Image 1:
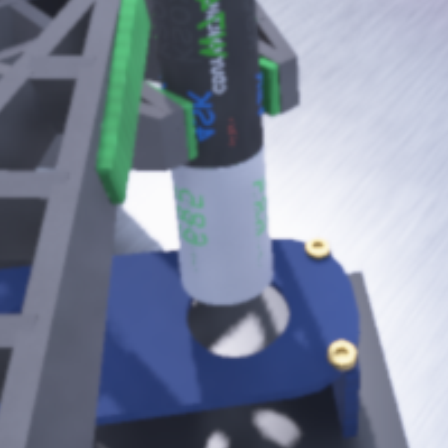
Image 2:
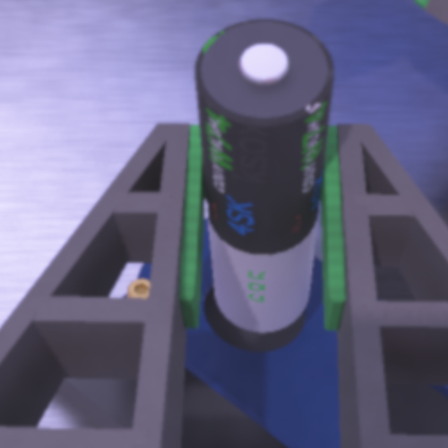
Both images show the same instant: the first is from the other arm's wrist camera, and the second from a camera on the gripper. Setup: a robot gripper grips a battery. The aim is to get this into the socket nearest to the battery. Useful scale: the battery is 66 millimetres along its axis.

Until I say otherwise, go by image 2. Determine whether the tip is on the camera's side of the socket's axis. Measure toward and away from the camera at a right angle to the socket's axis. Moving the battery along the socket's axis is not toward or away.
Yes
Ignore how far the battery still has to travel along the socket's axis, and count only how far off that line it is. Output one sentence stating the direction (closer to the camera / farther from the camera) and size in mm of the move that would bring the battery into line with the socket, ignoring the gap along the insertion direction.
Move it 2.1 mm farther from the camera.
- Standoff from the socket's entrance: 9.3 mm
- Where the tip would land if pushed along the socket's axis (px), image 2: (255, 316)
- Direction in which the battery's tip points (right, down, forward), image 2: [0.02, 0.55, 0.83]
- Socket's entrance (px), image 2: (254, 307)
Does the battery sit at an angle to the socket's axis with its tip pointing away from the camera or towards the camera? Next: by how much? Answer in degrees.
Away, 12°
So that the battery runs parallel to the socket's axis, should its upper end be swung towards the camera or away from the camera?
Away
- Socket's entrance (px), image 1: (237, 311)
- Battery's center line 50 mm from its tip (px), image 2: (263, 136)
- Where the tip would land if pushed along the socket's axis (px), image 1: (229, 305)
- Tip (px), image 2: (262, 289)
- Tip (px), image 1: (227, 276)
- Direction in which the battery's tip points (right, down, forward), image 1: [0.04, 0.92, 0.40]
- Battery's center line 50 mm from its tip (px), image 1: (208, 49)
